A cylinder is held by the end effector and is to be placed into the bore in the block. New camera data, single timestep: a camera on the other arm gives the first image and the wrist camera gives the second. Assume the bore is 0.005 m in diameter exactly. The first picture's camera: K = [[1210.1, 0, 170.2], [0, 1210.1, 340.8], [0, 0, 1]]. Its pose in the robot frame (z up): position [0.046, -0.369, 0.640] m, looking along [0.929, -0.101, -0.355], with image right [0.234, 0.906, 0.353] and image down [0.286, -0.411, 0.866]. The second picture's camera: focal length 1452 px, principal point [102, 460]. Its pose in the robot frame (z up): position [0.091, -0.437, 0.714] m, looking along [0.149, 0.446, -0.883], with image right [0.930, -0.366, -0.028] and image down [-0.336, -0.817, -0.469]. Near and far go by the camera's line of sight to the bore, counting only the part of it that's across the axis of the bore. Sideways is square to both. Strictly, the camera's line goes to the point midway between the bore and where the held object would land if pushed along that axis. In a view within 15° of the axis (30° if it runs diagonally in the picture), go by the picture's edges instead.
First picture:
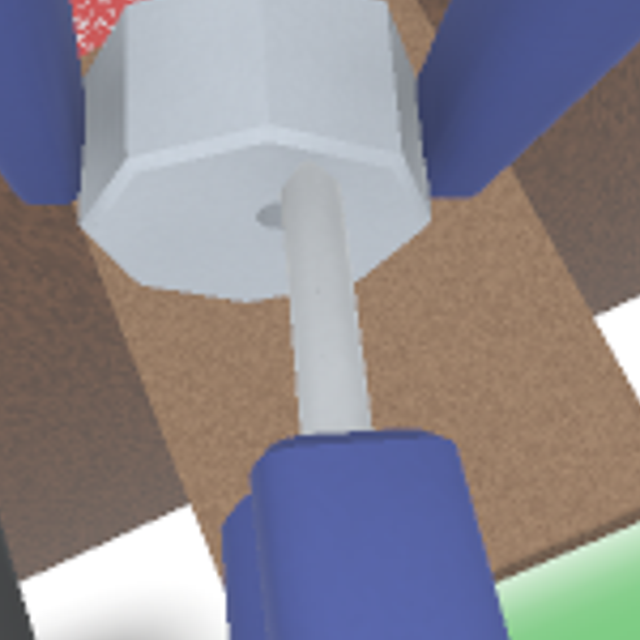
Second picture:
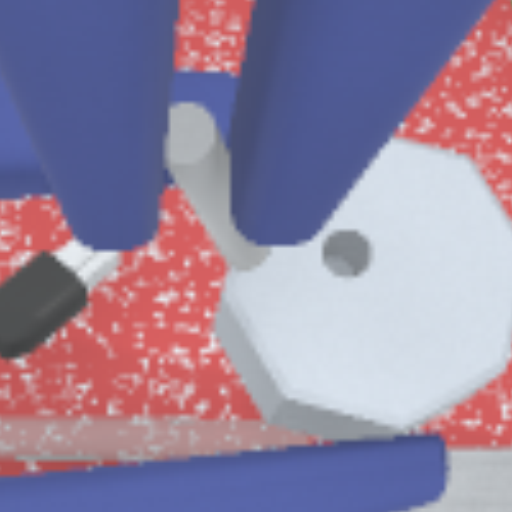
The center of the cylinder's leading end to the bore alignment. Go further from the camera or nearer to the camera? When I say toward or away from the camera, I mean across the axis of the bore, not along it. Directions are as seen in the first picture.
further
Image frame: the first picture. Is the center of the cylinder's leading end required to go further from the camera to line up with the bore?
yes
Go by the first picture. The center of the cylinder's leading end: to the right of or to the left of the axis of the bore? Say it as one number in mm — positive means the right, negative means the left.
+2
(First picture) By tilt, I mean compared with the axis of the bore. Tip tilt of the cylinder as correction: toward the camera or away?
As correction, the tip should be tilted 13° toward the camera.
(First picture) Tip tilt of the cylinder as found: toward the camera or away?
As found, the tip is tilted 13° away from the camera.
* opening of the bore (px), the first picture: [285, 215]
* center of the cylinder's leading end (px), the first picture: [307, 167]
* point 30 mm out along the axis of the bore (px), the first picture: [307, 564]
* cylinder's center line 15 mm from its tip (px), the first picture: [324, 320]
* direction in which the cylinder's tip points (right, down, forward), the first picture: [-0.01, -0.80, 0.60]
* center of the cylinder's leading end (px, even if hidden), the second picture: [249, 253]
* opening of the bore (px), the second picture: [347, 253]
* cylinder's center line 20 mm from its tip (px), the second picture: [217, 195]
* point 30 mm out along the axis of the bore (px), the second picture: [411, 142]
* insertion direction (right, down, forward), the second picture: [0.00, 0.14, 0.99]
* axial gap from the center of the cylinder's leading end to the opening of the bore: 1 mm
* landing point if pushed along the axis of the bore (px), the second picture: [247, 257]
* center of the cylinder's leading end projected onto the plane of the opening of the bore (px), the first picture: [307, 154]
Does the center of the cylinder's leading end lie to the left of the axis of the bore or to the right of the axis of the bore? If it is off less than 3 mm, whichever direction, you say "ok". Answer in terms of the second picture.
left
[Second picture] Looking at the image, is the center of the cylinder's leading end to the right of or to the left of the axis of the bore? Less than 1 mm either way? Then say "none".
left
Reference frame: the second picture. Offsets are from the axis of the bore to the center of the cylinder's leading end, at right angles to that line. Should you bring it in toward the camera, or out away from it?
Out away from it
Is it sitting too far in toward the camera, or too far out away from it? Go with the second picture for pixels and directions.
Too far in toward the camera
